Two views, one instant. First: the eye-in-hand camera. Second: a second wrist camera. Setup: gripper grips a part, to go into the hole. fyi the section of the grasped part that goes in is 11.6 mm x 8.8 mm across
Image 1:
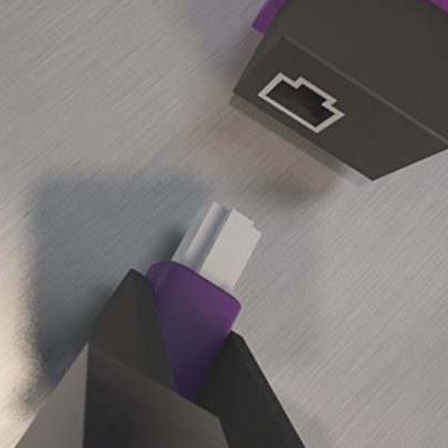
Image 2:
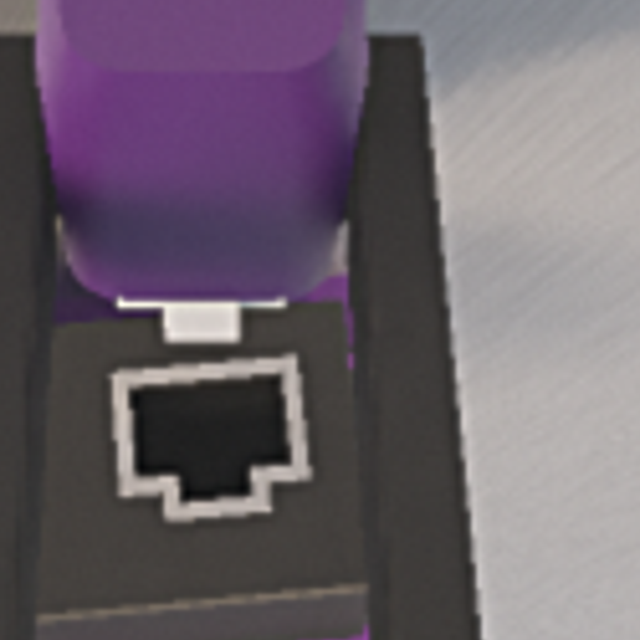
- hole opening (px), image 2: (209, 425)
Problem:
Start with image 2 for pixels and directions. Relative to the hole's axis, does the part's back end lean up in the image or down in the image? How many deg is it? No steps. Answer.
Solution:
0°
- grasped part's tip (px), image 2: (201, 263)
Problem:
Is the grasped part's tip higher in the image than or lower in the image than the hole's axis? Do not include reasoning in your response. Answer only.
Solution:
higher
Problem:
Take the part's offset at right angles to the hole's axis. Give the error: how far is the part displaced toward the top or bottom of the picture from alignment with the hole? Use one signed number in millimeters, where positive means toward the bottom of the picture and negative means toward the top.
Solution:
-5.2 mm
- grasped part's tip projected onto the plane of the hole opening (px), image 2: (201, 360)
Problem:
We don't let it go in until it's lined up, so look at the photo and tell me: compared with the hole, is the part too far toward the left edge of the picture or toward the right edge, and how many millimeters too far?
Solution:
Toward the left edge, 0.6 mm
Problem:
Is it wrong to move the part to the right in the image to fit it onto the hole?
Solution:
No
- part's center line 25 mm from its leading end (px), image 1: (172, 328)
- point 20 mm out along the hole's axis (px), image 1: (254, 188)
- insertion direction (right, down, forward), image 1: [0.49, -0.86, 0.17]
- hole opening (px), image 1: (299, 104)
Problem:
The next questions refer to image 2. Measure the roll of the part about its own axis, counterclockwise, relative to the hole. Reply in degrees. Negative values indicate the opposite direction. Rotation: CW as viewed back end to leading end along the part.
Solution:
-5
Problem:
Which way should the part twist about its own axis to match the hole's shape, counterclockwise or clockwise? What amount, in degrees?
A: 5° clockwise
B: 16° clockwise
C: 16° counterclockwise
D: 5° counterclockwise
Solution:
D
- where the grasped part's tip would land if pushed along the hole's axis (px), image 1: (287, 114)
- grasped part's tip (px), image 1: (231, 219)
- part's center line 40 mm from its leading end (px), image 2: (202, 54)
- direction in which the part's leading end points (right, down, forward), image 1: [0.49, -0.86, 0.17]
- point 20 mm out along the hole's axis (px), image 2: (210, 358)
